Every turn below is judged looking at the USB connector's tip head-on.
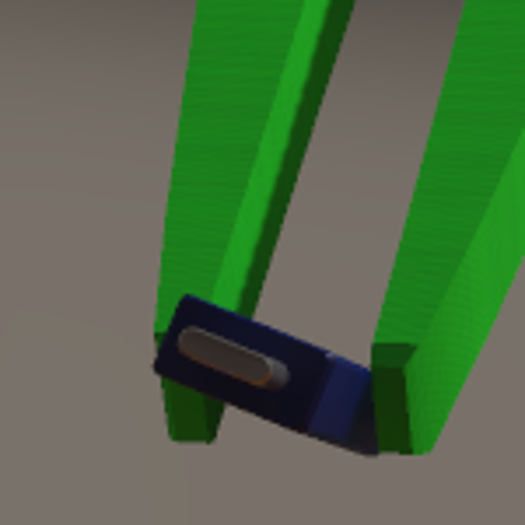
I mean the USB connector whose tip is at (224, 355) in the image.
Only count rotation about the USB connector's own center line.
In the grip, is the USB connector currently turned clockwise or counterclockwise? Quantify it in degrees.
19.2° clockwise
